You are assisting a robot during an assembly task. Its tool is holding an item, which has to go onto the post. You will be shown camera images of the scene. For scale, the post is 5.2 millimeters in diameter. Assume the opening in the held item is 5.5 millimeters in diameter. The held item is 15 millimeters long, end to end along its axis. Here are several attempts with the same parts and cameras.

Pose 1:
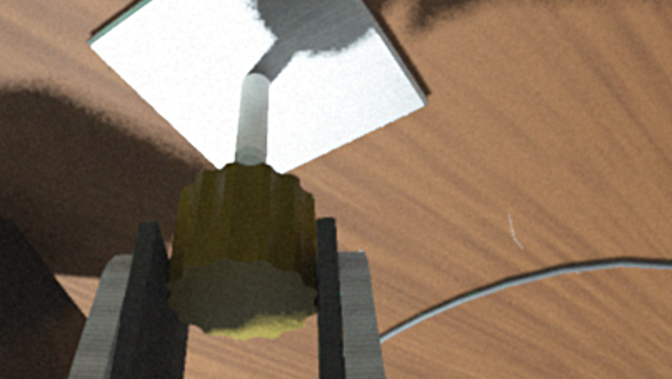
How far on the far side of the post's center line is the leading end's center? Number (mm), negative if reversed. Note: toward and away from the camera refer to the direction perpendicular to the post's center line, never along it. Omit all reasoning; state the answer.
0.0
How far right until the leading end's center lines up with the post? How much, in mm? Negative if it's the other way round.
0.0
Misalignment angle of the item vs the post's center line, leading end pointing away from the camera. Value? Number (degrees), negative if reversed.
0
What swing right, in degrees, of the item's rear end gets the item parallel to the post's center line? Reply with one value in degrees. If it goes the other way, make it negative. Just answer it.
0
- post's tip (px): (250, 163)
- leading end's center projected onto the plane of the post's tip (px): (250, 163)
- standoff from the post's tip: 9.1 mm

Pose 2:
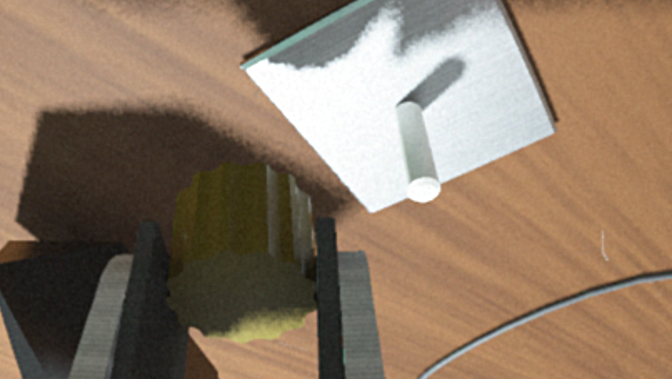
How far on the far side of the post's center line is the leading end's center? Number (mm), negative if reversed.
-6.4
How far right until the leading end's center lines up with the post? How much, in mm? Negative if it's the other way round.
+26.7
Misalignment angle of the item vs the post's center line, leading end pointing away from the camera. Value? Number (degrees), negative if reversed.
+4
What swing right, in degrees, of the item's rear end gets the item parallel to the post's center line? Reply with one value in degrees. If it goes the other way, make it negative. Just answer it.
-3
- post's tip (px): (424, 193)
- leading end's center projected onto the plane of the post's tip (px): (245, 178)
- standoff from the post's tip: 6.7 mm

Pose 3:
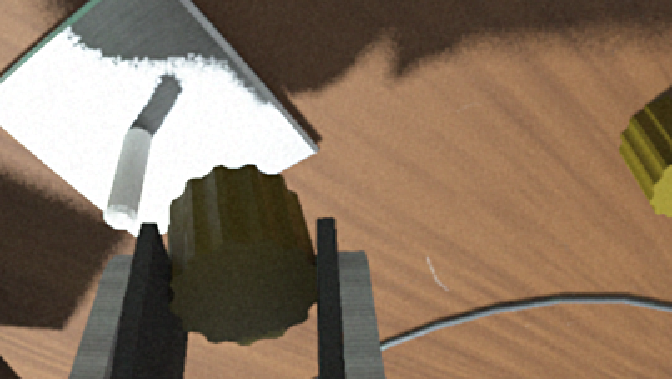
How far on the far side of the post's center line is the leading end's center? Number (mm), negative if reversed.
-5.7
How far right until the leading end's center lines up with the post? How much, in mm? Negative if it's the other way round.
-16.4
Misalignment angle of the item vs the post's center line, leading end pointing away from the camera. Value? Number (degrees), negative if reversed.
+9
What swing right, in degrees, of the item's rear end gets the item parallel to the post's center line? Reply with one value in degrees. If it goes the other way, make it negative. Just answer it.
-5
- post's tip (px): (120, 221)
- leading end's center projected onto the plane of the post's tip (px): (234, 208)
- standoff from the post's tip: 1.9 mm

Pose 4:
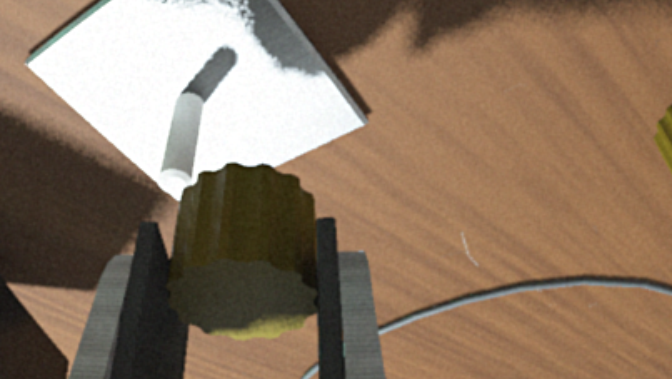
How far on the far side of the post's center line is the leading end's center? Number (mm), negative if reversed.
-3.5
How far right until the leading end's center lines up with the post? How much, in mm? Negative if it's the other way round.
-10.8
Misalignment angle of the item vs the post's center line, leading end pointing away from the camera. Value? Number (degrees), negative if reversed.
0
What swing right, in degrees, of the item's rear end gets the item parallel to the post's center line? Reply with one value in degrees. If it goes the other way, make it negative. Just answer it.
0
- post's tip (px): (174, 185)
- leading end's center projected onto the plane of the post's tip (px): (249, 178)
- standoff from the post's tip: 5.9 mm

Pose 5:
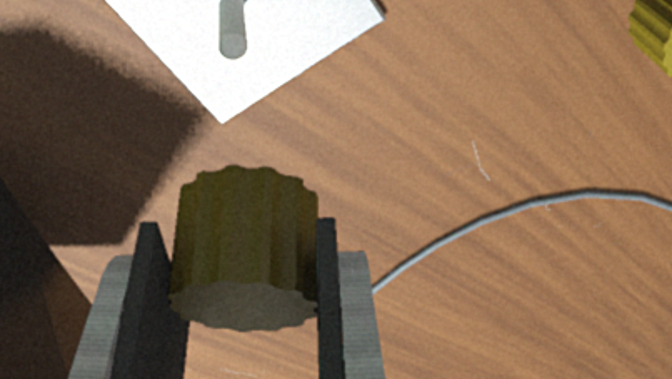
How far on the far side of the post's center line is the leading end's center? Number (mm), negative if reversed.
+8.9
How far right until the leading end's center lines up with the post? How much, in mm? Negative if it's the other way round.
-0.9
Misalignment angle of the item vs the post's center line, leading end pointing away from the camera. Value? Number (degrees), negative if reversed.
-19
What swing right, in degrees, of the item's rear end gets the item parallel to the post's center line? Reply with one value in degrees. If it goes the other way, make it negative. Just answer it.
+6
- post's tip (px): (233, 49)
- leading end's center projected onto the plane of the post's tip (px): (241, 94)
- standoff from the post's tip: 28.3 mm

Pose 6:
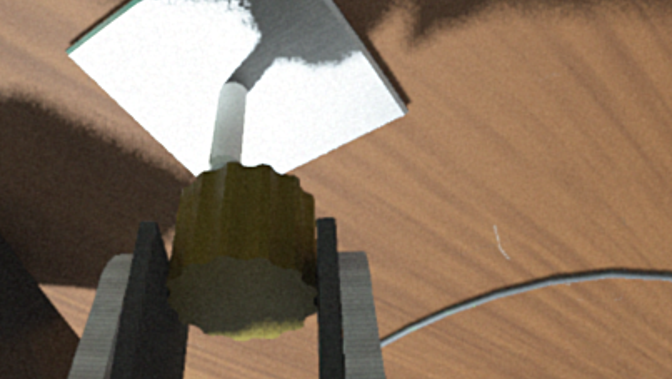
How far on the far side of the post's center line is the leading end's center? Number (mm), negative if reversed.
-0.6
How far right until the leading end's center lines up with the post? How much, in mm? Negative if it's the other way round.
-3.9
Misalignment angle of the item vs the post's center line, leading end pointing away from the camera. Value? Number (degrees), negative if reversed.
0
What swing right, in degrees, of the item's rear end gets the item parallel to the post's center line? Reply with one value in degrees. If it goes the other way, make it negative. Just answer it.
0
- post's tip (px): (223, 171)
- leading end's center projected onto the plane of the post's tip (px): (250, 170)
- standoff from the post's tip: 7.9 mm

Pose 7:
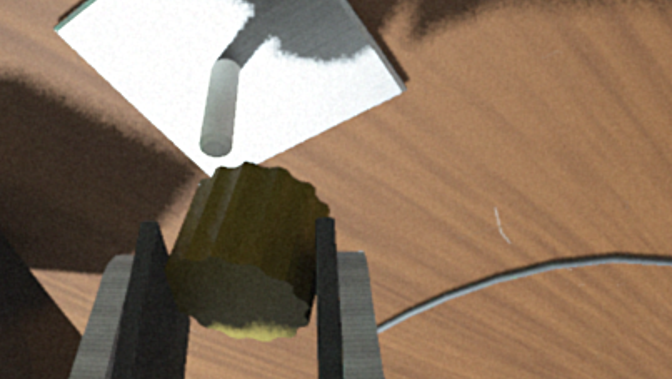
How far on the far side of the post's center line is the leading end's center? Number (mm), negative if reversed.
+2.9
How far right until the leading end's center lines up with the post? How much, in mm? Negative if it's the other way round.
-7.4
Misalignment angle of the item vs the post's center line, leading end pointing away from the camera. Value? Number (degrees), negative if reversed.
-2
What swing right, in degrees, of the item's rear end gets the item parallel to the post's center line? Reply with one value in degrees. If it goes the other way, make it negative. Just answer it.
+11
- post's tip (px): (215, 149)
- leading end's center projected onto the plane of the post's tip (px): (264, 168)
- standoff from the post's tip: 8.1 mm

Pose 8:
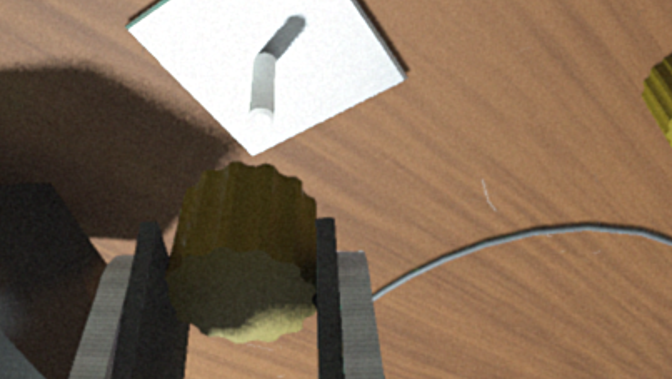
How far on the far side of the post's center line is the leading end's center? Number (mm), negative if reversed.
-9.1
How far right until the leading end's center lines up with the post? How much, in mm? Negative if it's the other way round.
+1.0
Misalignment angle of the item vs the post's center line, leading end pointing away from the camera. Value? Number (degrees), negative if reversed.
+6
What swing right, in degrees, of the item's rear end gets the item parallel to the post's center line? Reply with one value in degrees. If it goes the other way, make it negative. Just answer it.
+2
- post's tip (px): (261, 121)
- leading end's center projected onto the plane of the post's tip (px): (258, 82)
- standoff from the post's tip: 30.2 mm
